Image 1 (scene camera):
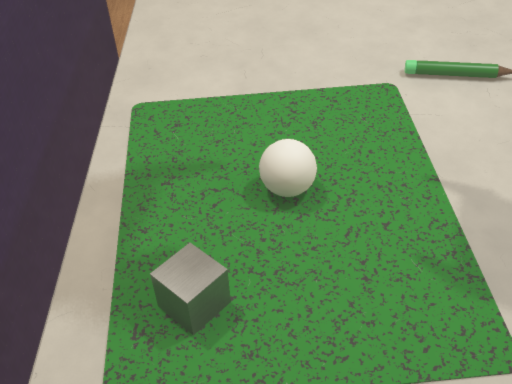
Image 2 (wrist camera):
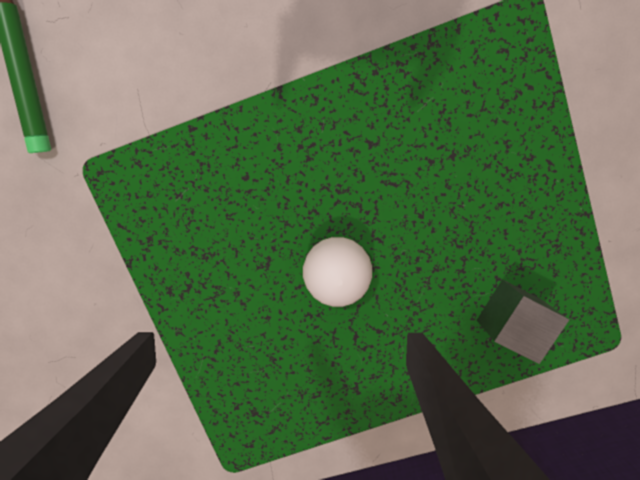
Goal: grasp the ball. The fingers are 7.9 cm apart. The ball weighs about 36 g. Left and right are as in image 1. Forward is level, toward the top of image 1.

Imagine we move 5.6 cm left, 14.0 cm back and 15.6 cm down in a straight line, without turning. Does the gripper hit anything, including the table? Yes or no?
No
